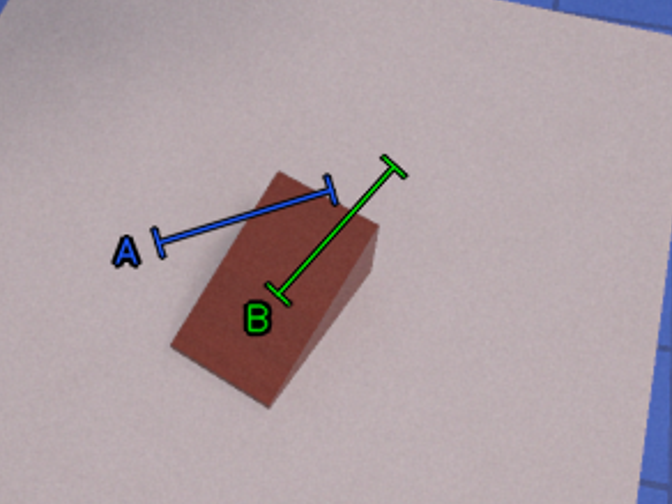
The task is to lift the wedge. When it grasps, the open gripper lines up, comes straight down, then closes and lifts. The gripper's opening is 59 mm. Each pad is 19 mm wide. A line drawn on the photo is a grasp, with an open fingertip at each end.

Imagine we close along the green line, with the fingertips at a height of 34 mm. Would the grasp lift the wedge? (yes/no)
no
